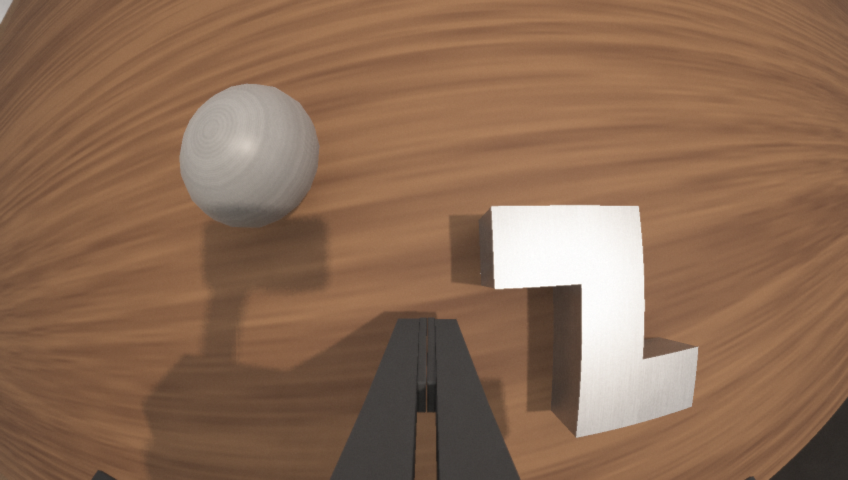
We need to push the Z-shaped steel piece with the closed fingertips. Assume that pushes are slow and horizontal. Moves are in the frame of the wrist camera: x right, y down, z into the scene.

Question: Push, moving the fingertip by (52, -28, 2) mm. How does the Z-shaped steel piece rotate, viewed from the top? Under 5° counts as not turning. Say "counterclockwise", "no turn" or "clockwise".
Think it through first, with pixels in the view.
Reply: The push goes from (427, 331) to (583, 240).
In the view, it goes mostly right.
The center of mass is at (596, 319).
The push's line passes above the center of mass.
Pushing right, above the center of mass, turns it clockwise.
Answer: clockwise

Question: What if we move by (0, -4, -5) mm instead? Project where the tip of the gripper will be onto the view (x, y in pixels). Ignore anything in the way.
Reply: (427, 323)

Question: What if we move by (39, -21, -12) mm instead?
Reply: (566, 264)

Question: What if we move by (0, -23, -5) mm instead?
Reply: (427, 259)
